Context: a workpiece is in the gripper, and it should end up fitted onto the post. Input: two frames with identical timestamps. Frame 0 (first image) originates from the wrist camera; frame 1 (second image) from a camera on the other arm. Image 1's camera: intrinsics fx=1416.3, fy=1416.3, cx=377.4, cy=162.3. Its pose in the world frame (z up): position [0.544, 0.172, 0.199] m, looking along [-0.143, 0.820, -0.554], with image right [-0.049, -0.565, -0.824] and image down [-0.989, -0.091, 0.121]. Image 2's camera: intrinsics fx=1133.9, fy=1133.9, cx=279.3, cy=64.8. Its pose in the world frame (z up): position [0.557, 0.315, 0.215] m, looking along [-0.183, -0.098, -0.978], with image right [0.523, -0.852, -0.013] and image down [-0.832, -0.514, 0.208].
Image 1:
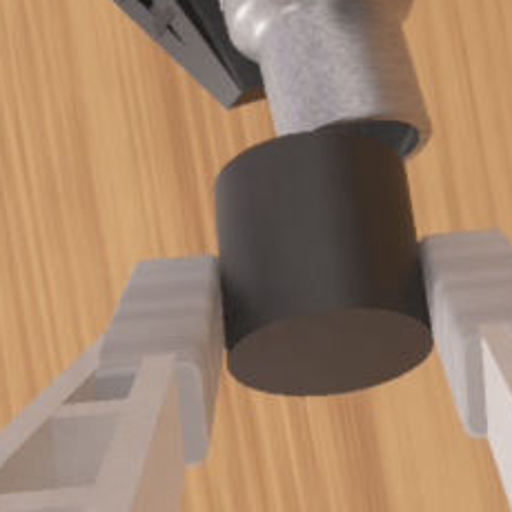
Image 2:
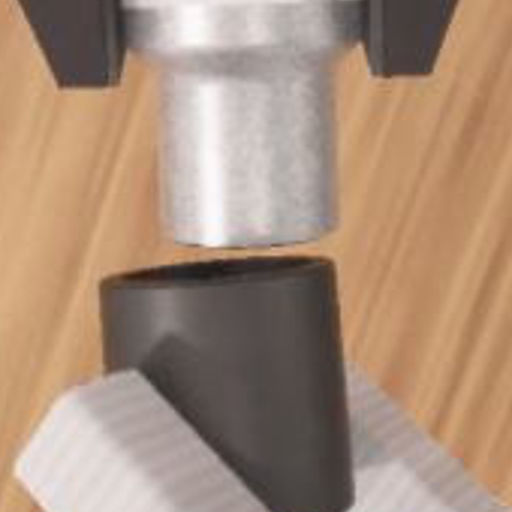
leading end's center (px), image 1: x=310, y=182
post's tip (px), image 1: x=359, y=150
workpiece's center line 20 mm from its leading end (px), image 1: x=330, y=352
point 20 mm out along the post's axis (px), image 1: x=405, y=321
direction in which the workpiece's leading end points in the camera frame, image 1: [-0.13, -0.85, 0.52]
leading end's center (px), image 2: x=217, y=268
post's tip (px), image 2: x=251, y=228
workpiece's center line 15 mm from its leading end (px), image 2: x=230, y=442
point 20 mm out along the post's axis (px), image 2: x=258, y=438
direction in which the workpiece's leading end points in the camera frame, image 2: [-0.08, -0.99, 0.08]
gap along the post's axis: 2 mm
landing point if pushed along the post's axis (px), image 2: x=216, y=242
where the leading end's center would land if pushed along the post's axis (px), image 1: x=305, y=163

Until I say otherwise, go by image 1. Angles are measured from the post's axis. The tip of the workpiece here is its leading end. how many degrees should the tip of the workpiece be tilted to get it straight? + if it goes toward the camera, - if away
+7.2°

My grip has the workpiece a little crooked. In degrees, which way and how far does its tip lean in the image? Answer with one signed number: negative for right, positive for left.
-5.9°

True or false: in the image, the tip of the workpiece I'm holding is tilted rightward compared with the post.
True

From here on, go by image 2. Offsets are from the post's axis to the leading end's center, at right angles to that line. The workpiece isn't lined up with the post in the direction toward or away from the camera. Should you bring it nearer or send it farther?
Farther
